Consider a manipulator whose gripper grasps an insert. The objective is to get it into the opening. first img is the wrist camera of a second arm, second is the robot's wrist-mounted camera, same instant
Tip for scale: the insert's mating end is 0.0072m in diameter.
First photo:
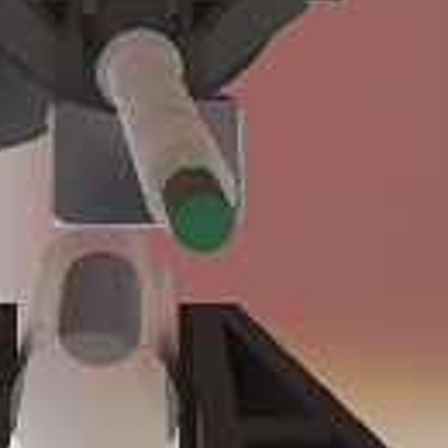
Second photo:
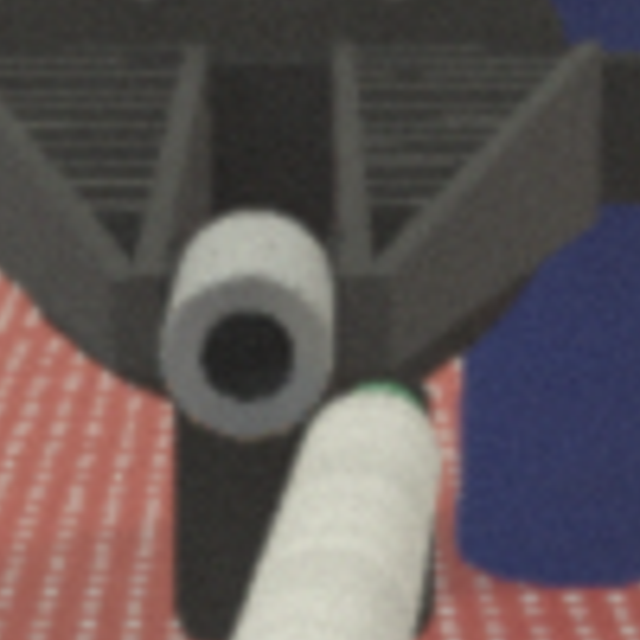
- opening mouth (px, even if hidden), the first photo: (102, 287)
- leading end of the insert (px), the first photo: (204, 224)
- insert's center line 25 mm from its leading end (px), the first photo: (175, 156)
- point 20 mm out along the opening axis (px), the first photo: (106, 219)
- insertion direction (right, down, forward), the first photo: [0.00, 0.24, -0.97]
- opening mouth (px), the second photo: (247, 356)
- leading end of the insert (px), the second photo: (381, 425)
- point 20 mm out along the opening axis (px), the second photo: (240, 421)
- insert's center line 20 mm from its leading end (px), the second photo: (361, 500)
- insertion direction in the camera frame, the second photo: [-0.03, -0.24, 0.97]
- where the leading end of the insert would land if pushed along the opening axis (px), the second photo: (378, 394)
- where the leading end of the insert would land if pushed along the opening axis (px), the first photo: (208, 256)
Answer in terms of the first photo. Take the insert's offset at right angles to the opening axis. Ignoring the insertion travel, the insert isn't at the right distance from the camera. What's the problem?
It's too close to the camera.
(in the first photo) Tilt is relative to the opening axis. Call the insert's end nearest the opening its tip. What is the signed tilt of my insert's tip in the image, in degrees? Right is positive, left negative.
6°
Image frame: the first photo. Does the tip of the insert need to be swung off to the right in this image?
No.
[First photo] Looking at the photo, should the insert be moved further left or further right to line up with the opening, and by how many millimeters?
Further left, 11 mm
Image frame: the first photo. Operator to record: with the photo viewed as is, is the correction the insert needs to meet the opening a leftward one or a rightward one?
Leftward
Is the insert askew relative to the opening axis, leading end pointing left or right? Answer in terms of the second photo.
right
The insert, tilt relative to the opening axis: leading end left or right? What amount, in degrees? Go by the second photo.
6° right
